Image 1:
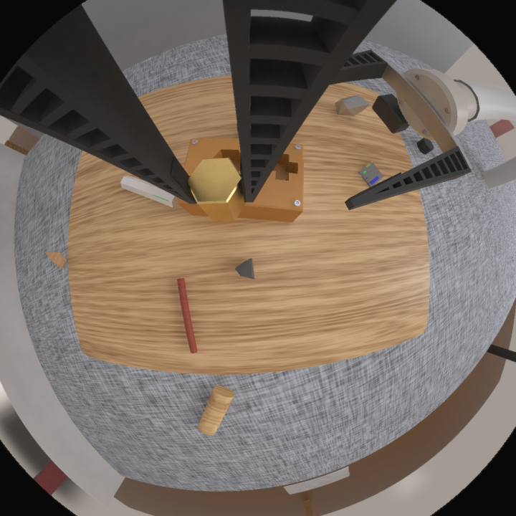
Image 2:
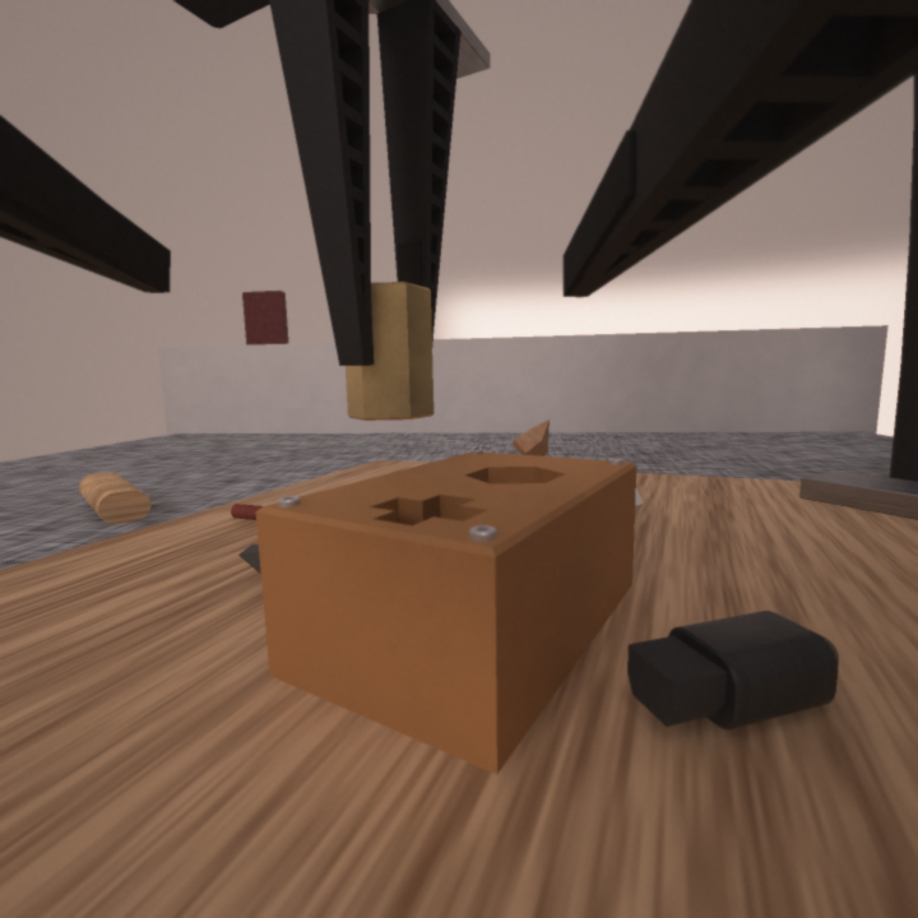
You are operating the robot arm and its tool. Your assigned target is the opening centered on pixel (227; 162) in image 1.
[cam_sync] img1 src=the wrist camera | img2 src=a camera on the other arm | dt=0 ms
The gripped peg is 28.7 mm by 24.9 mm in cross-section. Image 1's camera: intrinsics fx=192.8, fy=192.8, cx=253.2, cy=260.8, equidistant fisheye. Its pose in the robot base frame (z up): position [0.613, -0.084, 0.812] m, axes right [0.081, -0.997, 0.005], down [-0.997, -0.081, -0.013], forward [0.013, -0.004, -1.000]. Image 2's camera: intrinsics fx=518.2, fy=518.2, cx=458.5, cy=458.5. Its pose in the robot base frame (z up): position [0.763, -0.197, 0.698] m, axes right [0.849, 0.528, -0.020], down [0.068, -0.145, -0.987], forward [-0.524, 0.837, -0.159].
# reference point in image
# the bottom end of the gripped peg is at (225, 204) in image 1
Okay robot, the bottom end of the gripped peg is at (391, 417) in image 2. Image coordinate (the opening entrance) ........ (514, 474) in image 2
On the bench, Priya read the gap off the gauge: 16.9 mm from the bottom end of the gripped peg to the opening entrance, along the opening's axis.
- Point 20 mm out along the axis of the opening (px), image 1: (224, 149)
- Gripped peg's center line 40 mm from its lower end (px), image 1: (213, 180)
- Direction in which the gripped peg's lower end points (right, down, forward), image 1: [-0.01, 0.01, 1.00]
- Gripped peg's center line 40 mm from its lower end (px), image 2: (386, 293)
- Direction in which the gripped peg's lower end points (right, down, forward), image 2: [0.02, 0.99, 0.16]
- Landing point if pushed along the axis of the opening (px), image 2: (393, 466)
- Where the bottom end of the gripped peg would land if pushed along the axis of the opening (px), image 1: (228, 210)
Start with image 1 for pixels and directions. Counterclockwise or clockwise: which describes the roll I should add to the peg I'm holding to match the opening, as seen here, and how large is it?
Clockwise, 4°.
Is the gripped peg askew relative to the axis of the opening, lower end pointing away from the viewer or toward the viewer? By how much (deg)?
0 degrees
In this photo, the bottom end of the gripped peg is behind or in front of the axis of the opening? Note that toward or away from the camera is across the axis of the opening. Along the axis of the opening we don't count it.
In front
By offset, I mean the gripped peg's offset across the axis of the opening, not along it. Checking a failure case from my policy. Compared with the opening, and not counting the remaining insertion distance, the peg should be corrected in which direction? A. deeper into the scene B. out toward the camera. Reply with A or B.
A
